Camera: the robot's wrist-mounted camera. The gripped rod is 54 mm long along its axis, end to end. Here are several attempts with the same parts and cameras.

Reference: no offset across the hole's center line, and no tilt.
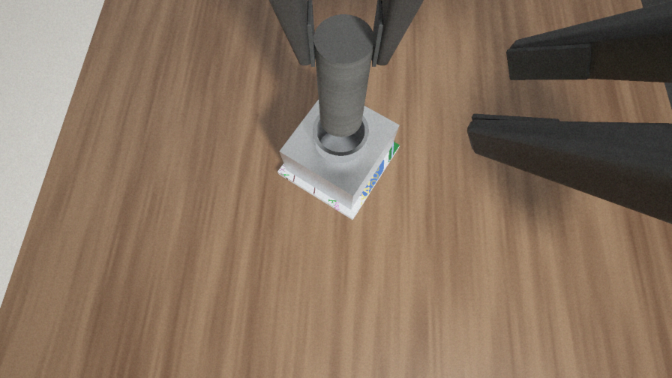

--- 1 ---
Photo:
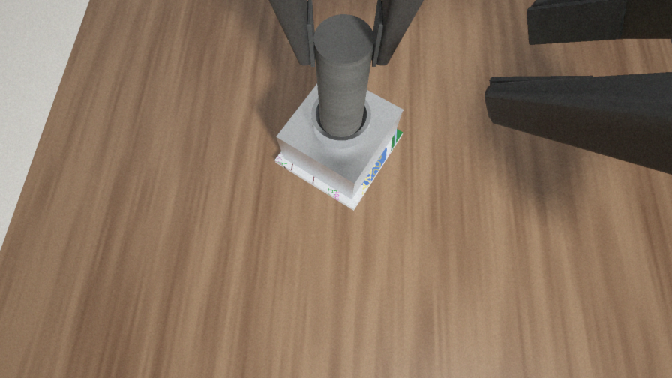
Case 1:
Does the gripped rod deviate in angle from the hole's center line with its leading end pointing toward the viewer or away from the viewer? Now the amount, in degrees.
0 deg
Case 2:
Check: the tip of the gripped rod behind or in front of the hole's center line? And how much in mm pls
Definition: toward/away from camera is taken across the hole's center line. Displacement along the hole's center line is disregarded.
2.9 mm in front
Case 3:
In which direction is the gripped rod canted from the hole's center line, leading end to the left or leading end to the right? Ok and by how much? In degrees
0 deg
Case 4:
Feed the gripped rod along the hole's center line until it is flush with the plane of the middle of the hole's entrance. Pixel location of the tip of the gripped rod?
[341, 118]

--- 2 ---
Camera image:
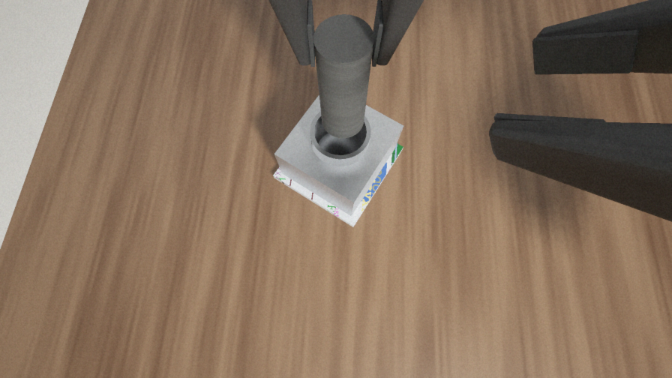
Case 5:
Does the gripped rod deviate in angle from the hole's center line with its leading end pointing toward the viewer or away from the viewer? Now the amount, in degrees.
1 deg toward
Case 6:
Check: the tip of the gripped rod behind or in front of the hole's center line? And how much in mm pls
6.3 mm behind
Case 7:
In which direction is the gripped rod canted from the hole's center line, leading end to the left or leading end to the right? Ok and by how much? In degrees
1 deg right
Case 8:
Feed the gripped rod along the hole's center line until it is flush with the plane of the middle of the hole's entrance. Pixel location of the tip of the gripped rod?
[342, 119]

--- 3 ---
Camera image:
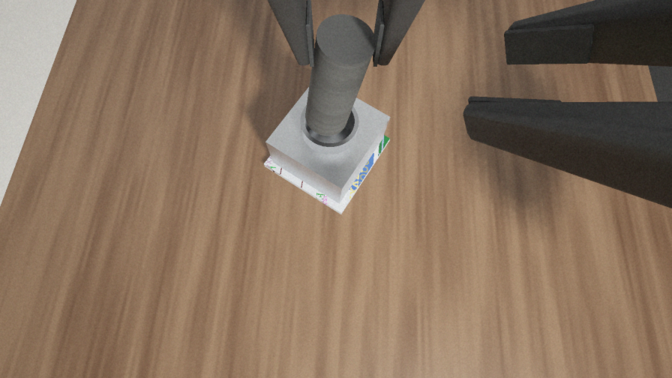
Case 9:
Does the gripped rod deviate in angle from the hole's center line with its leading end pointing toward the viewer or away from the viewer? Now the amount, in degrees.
0 deg
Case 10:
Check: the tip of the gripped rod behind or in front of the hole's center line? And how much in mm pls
1.2 mm in front
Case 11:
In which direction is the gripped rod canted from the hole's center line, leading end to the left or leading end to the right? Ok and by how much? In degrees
7 deg left
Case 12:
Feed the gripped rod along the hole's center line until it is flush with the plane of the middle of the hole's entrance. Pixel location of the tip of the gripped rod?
[326, 122]

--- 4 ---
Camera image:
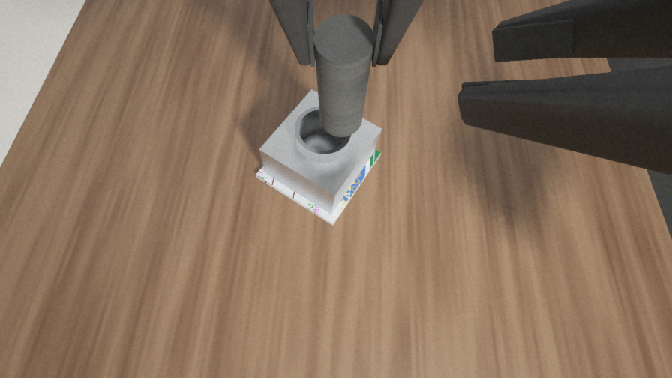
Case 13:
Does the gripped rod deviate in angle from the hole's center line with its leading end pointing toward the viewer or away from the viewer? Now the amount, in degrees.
6 deg away
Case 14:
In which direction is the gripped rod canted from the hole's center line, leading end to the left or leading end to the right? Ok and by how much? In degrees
4 deg right
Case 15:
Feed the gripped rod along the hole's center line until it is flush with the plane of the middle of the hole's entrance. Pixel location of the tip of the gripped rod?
[339, 130]

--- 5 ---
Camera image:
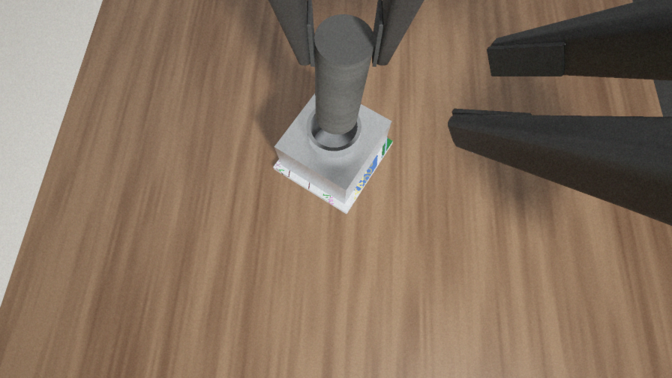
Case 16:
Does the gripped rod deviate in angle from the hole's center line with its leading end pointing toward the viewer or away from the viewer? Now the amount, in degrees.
2 deg away
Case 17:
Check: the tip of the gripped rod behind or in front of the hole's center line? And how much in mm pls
2.7 mm in front
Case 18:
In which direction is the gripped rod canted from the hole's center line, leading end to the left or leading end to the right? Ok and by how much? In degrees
3 deg left
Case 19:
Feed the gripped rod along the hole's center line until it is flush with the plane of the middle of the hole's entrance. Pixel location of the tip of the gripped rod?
[336, 130]
